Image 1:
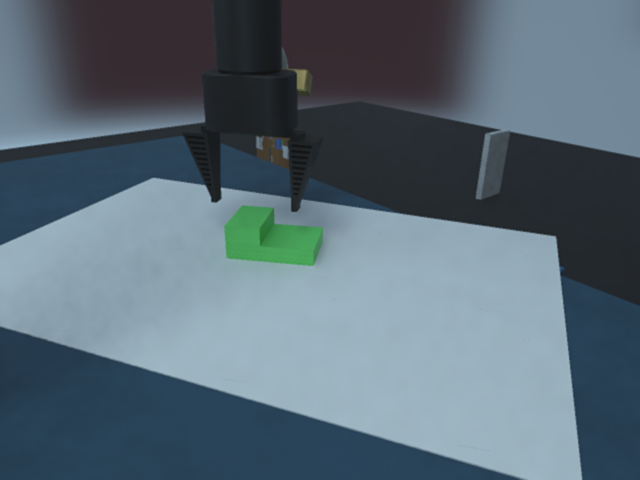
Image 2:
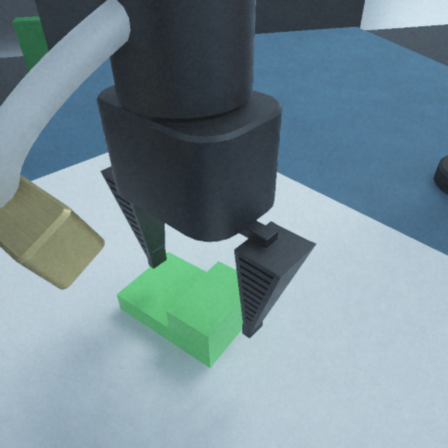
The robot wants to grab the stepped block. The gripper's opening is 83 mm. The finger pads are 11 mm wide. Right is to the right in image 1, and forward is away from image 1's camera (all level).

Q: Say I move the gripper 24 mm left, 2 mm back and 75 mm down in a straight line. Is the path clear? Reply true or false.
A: false
